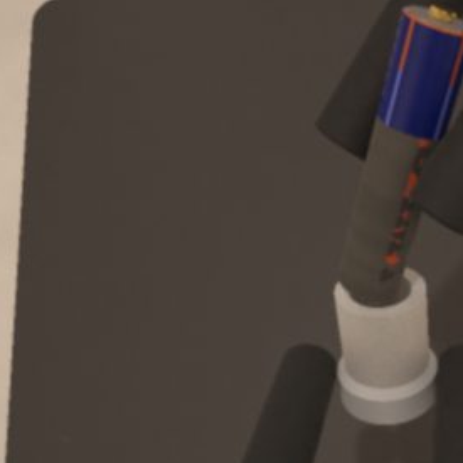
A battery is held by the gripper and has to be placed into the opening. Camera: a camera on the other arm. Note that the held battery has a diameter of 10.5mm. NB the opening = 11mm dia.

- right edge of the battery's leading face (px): (397, 289)
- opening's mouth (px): (380, 289)

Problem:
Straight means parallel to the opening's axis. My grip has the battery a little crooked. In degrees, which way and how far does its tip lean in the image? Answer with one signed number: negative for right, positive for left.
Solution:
18°
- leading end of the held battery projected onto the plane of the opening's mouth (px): (369, 296)

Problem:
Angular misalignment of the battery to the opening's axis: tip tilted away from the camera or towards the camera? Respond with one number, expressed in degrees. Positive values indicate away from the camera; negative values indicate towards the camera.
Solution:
-1
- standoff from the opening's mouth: 2 mm
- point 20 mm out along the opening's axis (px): (370, 184)
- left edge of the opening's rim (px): (348, 292)
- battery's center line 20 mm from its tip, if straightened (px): (356, 176)
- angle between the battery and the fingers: 24°
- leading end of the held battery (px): (368, 284)
